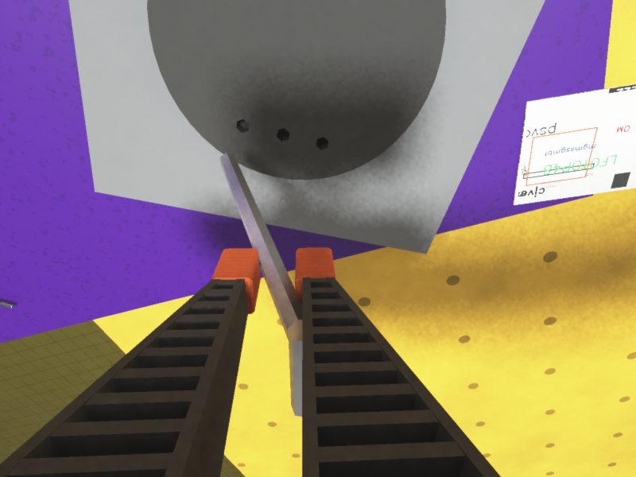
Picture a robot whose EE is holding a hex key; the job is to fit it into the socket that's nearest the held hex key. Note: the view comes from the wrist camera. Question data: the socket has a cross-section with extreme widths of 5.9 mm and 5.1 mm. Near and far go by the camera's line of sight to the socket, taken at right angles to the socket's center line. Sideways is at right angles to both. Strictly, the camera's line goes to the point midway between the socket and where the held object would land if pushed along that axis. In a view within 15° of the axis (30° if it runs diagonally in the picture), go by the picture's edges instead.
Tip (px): [227, 159]
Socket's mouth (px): [242, 126]
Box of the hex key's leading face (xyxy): [219, 152, 234, 166]
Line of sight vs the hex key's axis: 28 deg
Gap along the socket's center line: 32.7 mm
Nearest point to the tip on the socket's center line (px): [225, 156]
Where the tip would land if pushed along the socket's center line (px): [244, 129]
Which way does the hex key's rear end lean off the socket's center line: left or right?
Right
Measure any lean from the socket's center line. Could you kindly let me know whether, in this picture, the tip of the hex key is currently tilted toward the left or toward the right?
The tip is tilted toward the left.
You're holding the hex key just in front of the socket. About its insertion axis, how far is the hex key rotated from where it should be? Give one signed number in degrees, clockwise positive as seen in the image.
-11°
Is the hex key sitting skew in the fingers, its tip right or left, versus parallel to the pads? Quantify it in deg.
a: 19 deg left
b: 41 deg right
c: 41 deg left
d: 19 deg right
a
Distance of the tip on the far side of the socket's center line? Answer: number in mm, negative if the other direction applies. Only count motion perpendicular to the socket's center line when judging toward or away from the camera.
0.7
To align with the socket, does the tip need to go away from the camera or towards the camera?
Towards
